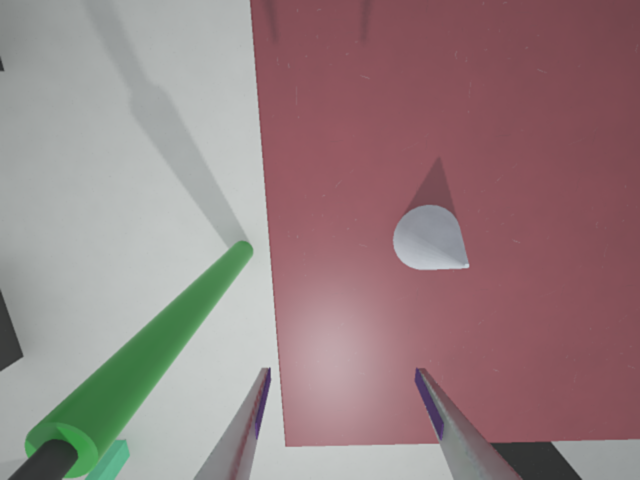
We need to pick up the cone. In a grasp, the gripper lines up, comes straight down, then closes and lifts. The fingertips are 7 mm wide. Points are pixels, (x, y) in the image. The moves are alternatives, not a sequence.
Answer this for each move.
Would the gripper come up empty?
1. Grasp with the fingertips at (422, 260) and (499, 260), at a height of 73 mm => No
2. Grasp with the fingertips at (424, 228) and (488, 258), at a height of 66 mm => Yes
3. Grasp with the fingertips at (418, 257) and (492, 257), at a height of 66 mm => No
